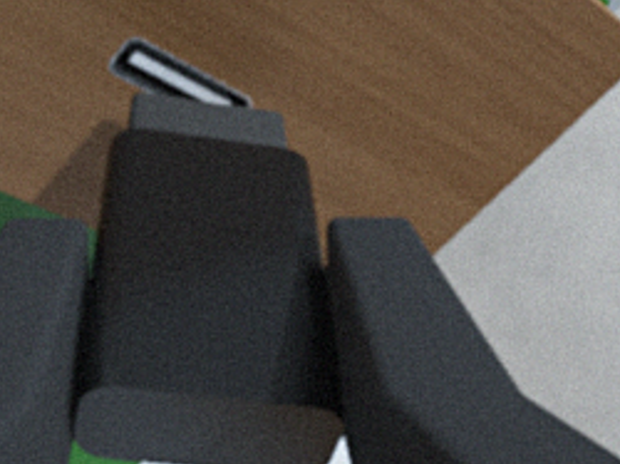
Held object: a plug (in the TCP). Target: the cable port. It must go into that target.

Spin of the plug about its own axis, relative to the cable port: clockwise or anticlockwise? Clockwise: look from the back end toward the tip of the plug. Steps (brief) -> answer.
Across its tip, its midline runs from (130, 106) to (280, 127)
Matched to the cable port, that would run from (143, 78) to (264, 152)
So it's rolled about 27° anticlockwise
So: anticlockwise
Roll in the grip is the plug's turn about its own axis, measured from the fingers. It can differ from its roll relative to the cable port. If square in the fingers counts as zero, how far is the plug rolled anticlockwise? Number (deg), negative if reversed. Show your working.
Across its tip, its midline runs from (130, 106) to (280, 127)
Square in the fingers, that would run from (129, 117) to (282, 116)
So it's rolled about 11° clockwise
So: -11
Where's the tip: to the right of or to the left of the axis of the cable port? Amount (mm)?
1.8 mm right
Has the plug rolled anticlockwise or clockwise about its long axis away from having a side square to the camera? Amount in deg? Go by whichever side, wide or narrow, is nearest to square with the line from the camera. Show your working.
Across its tip, its midline runs from (130, 106) to (280, 127)
Square to the camera, that would run from (129, 117) to (282, 116)
So it's rolled about 11° clockwise
So: 11 degrees clockwise
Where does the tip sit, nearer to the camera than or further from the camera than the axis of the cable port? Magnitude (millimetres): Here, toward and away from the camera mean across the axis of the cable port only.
2.5 mm further
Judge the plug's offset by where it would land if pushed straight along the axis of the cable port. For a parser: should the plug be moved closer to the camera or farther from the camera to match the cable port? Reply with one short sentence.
It should be moved closer to the camera.
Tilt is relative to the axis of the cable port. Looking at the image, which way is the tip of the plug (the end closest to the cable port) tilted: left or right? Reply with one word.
right
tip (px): (206, 116)
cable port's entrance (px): (182, 86)
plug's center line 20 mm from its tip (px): (206, 232)
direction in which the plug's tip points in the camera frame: [0.00, -0.54, 0.84]
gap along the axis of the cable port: 4.1 mm
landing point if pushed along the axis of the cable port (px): (200, 97)
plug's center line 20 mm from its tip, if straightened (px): (238, 229)
